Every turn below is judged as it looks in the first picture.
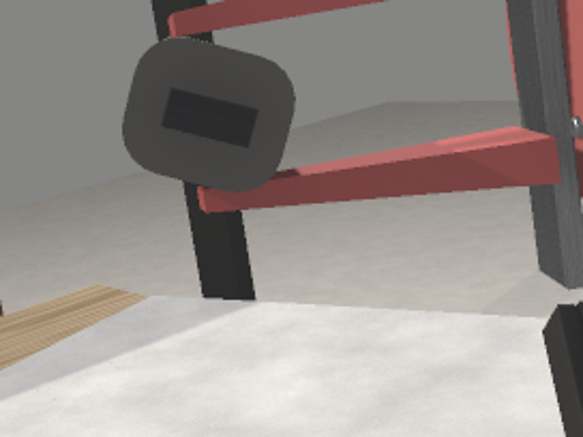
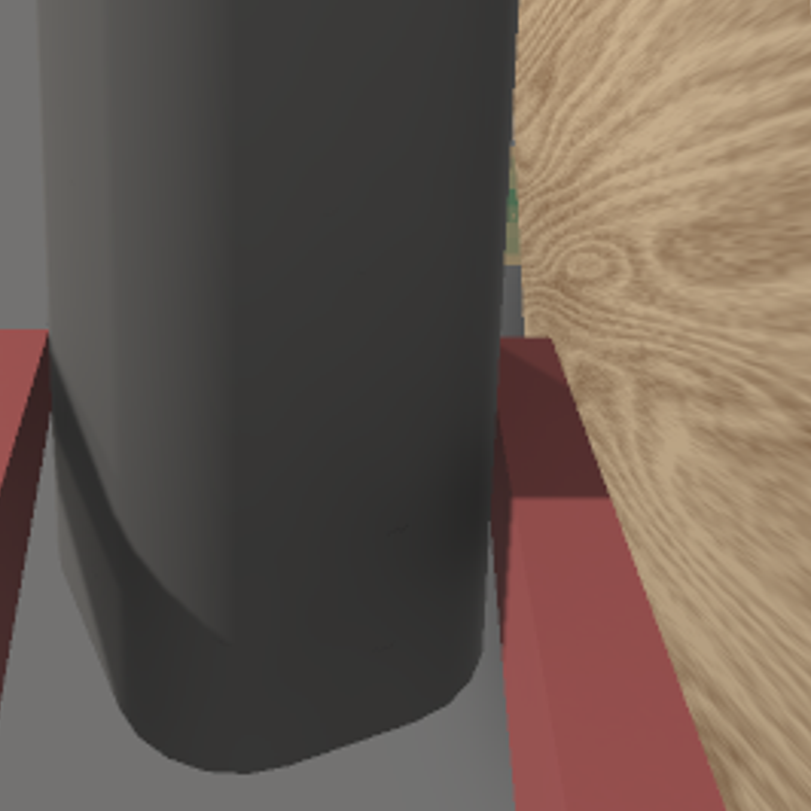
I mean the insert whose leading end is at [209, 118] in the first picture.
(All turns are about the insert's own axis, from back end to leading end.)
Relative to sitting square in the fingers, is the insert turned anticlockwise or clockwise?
Clockwise
